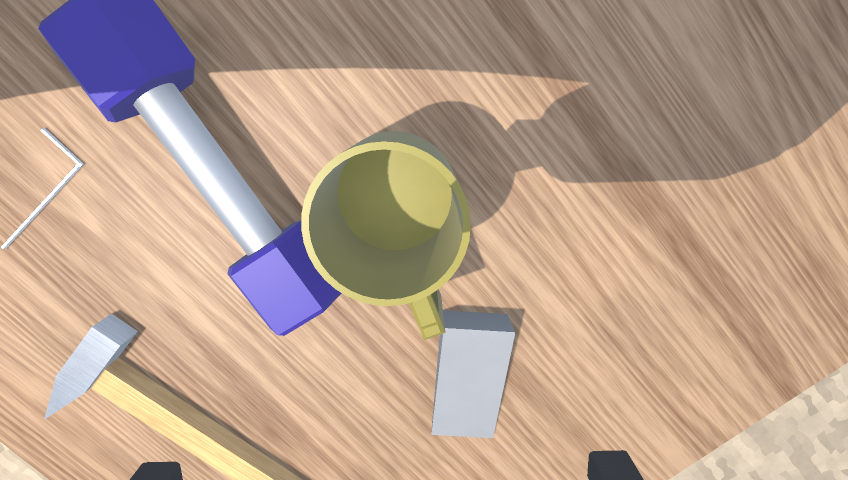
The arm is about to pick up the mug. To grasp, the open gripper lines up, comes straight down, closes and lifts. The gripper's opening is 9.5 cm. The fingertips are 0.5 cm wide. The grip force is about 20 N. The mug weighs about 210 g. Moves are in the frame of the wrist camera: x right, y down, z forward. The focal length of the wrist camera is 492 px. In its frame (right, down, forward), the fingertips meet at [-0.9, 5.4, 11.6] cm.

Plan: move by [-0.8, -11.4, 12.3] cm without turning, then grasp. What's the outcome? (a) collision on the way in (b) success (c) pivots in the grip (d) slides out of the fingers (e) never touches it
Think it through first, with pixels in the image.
Open fingertips: [290, 119] and [486, 114]
Their height above the table: 6.2 cm
Way in: clear.
Between the pads: nothing. They close 0.7 cm to the side of it.
Answer: e

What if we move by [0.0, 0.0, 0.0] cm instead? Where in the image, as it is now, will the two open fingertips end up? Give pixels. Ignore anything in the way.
[183, 475] and [587, 465]

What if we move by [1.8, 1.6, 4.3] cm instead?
[303, 458] and [597, 451]

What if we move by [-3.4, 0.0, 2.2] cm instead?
[99, 437] and [440, 428]

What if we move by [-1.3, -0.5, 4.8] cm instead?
[214, 390] and [499, 383]

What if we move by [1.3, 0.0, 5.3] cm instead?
[296, 400] and [572, 393]

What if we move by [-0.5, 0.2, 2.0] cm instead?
[200, 447] and [545, 439]

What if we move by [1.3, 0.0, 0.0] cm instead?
[236, 474] and [640, 464]
